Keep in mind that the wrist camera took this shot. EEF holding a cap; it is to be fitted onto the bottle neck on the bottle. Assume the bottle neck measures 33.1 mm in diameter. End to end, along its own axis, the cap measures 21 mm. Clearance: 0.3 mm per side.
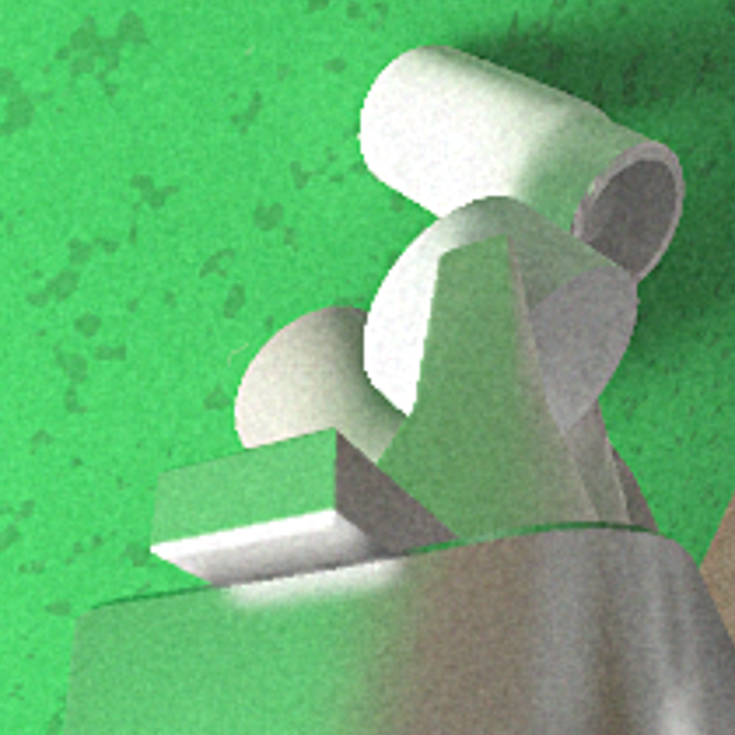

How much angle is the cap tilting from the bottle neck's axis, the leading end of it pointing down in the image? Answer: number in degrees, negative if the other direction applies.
-3
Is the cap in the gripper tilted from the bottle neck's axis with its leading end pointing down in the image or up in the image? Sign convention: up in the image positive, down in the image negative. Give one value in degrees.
+3
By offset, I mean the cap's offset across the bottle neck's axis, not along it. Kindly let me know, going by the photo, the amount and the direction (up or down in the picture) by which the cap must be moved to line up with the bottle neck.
Up, 26.5 mm
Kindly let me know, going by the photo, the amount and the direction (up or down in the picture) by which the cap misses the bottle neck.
Down, 26.5 mm
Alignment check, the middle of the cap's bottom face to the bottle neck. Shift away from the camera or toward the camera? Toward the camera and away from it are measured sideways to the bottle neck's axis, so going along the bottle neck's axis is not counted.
Away
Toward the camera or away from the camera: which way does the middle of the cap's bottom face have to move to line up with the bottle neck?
Away
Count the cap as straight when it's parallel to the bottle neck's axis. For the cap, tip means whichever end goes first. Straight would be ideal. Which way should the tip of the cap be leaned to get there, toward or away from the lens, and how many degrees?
Away from the lens, 7°
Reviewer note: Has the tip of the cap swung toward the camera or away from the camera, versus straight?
The tip has swung 7° toward the camera.
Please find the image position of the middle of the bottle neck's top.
(630, 225)
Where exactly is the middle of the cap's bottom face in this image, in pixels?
(456, 299)
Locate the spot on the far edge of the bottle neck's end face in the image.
(664, 252)
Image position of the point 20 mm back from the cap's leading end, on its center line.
(547, 371)
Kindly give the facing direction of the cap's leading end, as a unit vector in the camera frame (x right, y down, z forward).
[-0.65, -0.56, 0.51]
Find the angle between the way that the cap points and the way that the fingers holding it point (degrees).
40°
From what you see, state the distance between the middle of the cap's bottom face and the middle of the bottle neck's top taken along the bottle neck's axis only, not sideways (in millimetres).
3.6 mm
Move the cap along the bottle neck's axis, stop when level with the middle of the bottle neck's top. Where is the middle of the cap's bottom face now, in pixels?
(441, 289)
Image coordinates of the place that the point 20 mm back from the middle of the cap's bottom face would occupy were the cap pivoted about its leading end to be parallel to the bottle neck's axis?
(543, 362)
